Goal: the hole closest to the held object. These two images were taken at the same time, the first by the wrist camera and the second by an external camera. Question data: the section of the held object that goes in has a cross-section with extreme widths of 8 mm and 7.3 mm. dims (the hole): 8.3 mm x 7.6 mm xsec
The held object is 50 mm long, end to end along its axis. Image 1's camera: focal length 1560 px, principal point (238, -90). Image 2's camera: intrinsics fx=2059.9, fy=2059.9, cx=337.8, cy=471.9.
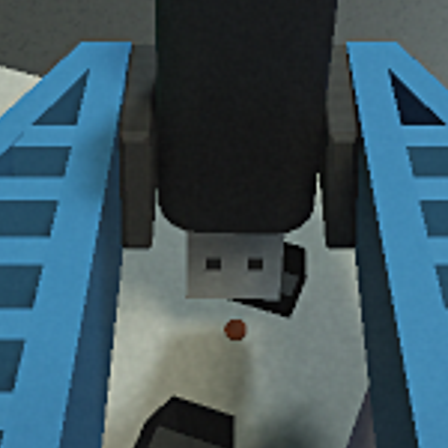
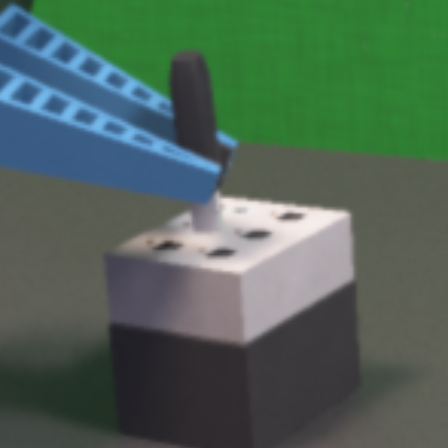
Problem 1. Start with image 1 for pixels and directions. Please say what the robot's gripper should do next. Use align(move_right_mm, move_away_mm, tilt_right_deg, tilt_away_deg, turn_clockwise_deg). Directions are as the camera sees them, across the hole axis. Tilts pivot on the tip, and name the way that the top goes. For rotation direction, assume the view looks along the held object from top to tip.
align(2.6, 3.4, -5, 2, 21)

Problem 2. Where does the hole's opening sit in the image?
(262, 271)

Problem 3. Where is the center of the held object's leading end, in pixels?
(232, 263)

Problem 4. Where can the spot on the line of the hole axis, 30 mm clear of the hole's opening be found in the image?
(243, 57)

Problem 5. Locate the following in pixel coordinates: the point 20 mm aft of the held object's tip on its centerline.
(239, 125)

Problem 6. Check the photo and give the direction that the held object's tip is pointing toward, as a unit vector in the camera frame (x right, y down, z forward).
[-0.03, 0.71, 0.71]

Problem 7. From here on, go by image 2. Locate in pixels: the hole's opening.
(221, 253)

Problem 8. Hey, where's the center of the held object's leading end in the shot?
(209, 227)

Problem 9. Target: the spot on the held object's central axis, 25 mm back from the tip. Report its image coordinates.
(198, 143)

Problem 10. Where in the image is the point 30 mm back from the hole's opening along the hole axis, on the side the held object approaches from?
(213, 149)

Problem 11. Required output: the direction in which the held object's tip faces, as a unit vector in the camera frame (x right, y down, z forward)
[0.09, 0.87, 0.48]

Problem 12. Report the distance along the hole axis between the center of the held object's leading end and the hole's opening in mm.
6.8 mm

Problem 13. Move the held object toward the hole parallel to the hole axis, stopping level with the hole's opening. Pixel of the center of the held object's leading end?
(210, 250)

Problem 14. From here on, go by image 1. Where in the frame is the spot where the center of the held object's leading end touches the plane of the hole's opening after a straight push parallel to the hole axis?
(237, 306)

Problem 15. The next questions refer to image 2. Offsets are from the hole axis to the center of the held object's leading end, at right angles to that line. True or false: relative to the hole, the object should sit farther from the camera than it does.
False
